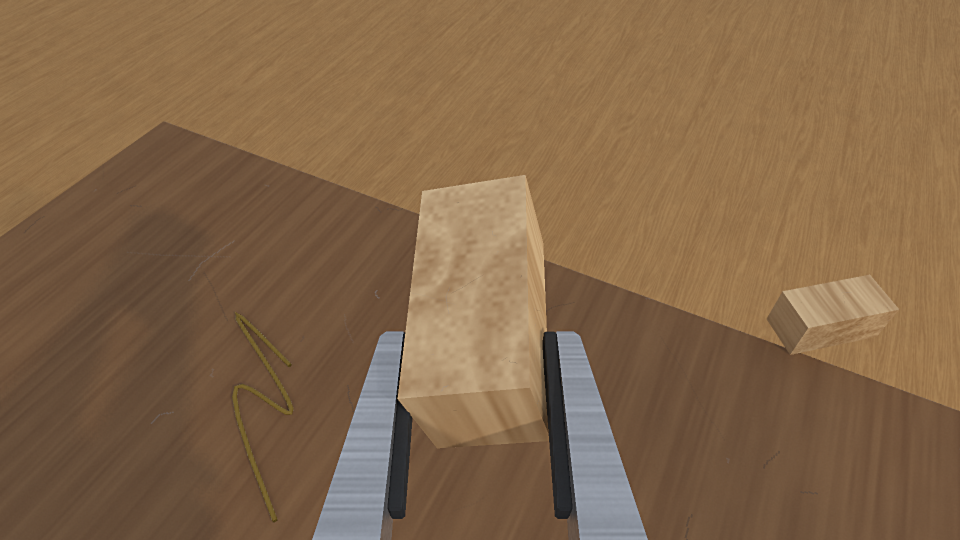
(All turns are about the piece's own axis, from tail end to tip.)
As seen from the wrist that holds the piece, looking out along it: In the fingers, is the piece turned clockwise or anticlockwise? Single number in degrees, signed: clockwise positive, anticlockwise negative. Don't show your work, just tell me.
-14.0

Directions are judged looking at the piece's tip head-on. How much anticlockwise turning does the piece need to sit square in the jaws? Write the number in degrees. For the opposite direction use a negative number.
14.0

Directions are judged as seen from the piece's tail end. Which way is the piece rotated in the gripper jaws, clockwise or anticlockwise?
Anticlockwise
